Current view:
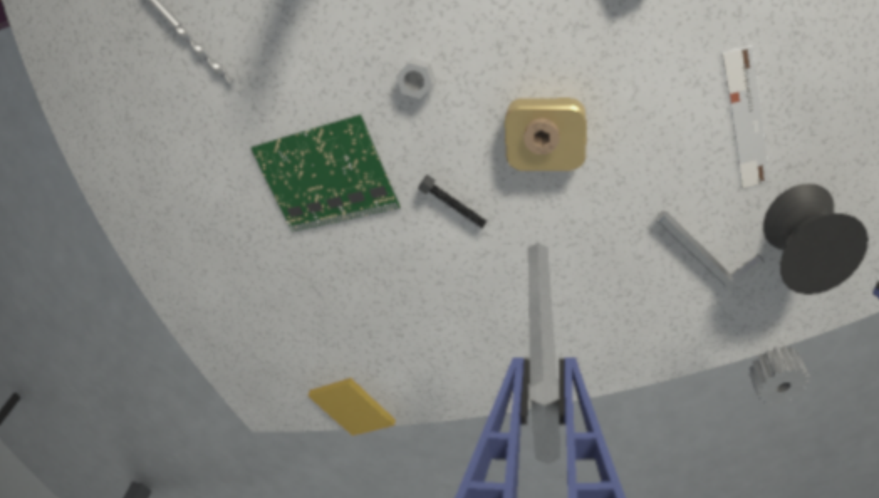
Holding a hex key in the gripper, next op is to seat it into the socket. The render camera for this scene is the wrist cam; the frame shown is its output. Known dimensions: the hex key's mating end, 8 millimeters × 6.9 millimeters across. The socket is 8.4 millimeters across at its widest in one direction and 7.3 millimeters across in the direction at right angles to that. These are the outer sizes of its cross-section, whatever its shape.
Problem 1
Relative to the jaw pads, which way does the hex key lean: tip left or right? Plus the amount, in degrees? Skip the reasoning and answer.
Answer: 3 deg left
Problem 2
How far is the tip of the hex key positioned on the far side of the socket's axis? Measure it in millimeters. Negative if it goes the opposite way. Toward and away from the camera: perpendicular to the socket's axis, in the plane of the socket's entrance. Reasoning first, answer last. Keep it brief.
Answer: Tip at [538, 251], socket at [541, 138]
Gap along the axis ≈ 76.8 mm
Pushed straight in, it lands at [542, 155]
Its miss has a component of 16.7 px away from the camera
Scale that way ≈ 1.95 px/mm
Offset = 16.7 / 1.95 = 8.6 mm
=> 8.6
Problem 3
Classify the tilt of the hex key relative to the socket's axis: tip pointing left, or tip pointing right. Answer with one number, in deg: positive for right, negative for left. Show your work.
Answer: Tip at [538, 251]
50 mm back along its center line: [542, 355]
If it were straight, that would be at [533, 355]
The difference has a component of 9.3 px right
At about 3.68 px/mm, that's 9.3 / 3.68 = 2.5 mm
Its rear end leans asin(2.5 / 50) = 3° that way, so its tip points left
=> -3
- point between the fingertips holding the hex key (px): [544, 362]
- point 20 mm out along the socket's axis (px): [540, 157]
